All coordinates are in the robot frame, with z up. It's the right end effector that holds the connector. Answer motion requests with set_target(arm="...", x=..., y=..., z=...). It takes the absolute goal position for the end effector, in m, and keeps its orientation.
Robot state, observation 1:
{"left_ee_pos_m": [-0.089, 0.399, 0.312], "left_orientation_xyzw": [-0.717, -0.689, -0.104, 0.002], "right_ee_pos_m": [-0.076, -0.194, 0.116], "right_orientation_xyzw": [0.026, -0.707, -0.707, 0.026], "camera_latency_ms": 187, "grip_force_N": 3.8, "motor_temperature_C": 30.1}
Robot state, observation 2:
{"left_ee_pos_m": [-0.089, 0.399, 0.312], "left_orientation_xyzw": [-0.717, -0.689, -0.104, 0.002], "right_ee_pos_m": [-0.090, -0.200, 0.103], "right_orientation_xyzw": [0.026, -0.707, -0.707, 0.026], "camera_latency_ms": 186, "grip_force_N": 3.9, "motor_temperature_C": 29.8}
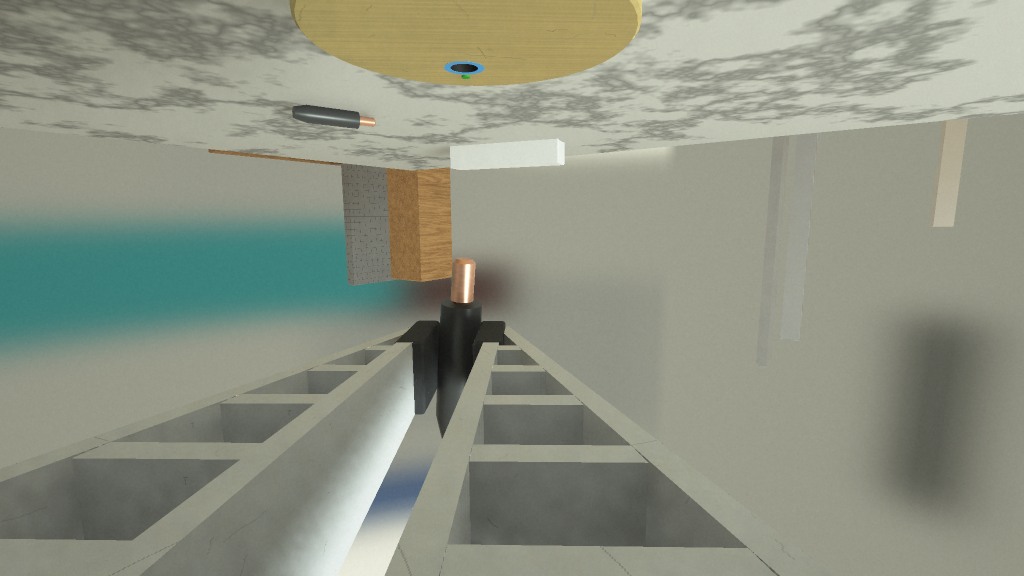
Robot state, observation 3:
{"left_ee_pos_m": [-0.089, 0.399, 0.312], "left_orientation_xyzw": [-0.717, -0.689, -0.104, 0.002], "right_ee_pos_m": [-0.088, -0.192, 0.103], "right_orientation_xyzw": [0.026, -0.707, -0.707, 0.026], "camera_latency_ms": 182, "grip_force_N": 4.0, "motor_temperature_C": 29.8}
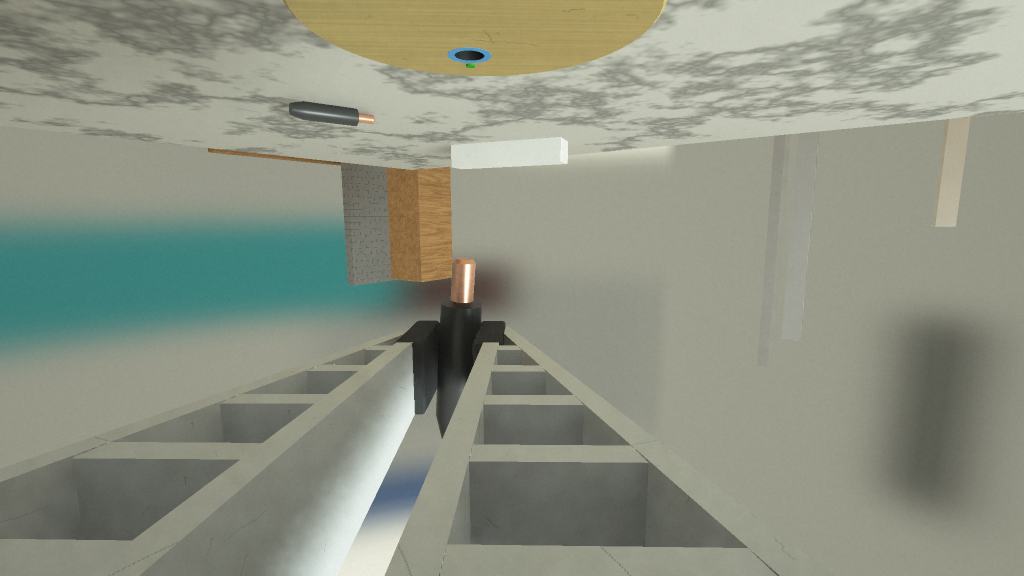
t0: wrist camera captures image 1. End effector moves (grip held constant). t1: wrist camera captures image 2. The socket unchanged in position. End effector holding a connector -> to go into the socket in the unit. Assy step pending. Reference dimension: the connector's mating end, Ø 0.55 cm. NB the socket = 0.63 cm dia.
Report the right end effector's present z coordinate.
0.103 m
